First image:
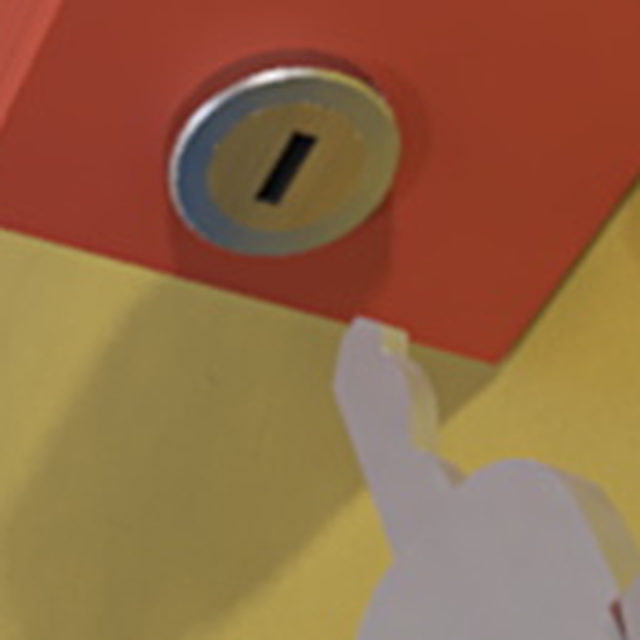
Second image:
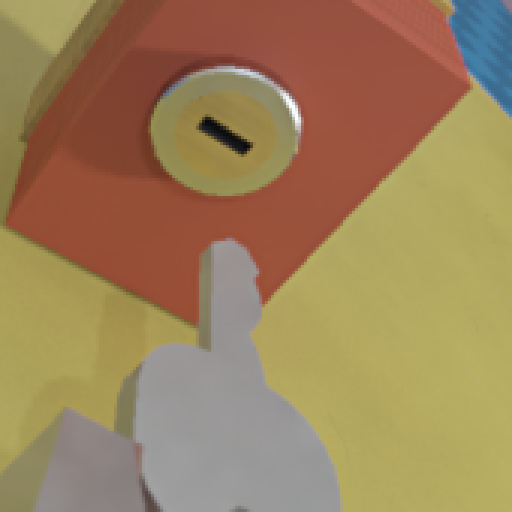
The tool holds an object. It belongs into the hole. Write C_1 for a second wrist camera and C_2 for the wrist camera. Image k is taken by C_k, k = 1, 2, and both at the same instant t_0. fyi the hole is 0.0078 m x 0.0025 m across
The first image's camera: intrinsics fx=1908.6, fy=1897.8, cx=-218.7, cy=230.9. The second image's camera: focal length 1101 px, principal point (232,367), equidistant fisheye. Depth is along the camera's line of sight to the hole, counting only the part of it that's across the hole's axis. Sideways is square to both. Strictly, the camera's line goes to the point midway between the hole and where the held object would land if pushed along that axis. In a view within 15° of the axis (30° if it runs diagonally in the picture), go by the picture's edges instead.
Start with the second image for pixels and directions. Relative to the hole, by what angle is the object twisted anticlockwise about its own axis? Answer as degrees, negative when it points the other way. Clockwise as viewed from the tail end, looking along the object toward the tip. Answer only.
-3
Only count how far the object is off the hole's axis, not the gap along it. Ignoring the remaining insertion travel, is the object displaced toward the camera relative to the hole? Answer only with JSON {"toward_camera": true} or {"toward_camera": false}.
{"toward_camera": false}
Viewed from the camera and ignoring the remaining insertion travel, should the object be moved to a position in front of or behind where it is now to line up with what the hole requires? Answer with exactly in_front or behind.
in_front
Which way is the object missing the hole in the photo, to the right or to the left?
It's missing it to the right.
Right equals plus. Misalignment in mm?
1 mm
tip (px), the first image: (362,331)
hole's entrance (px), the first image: (285,168)
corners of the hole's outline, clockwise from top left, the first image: (294,129), (319,137), (277,206), (252,199)
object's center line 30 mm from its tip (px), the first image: (478,625)
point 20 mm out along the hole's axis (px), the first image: (340,310)
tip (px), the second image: (232,250)
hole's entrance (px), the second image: (225,135)
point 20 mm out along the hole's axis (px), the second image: (224,223)
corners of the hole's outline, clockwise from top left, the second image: (206,114), (254,144), (243,156), (195,127)
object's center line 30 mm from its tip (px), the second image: (233,441)
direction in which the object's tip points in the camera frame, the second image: [0.00, -0.68, 0.73]
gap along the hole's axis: 24 mm
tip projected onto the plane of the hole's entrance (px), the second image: (231,141)
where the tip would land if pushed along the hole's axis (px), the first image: (294,158)
